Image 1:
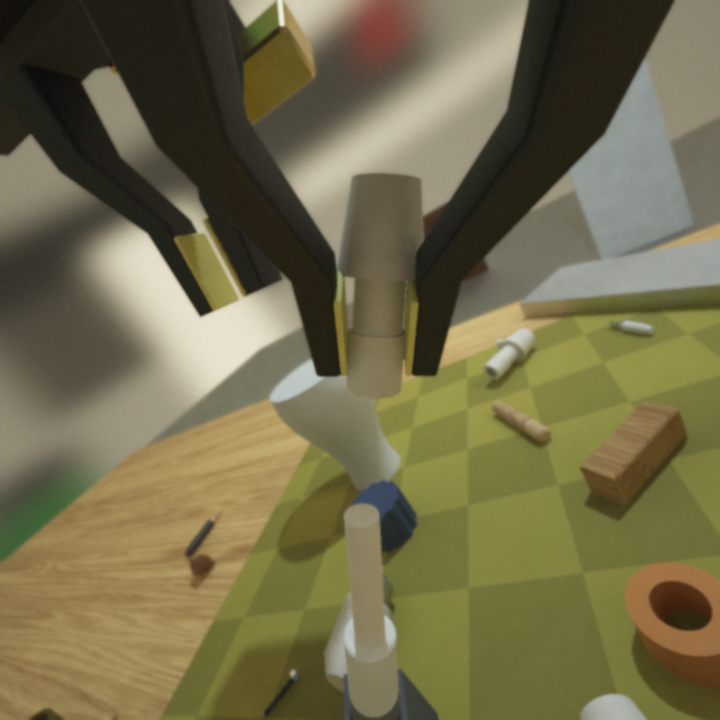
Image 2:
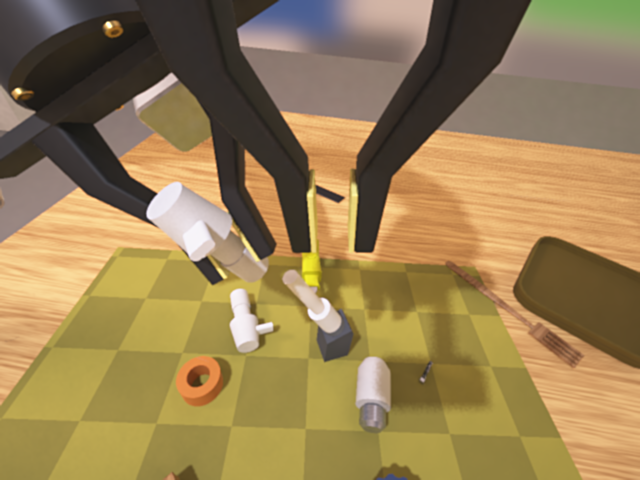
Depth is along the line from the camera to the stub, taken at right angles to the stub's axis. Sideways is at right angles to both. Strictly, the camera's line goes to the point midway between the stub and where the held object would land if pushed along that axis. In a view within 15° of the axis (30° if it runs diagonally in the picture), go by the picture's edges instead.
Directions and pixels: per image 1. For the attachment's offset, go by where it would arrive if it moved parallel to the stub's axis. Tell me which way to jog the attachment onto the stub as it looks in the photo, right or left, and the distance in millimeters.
Left, 5 millimeters
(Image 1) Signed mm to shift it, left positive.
5 mm
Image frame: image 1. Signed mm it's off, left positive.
-5 mm
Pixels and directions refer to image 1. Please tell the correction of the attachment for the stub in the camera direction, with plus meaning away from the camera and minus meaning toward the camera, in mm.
-12 mm
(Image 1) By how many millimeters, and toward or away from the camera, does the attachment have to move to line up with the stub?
12 mm toward the camera.
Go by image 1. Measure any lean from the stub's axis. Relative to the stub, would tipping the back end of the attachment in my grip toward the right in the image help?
No
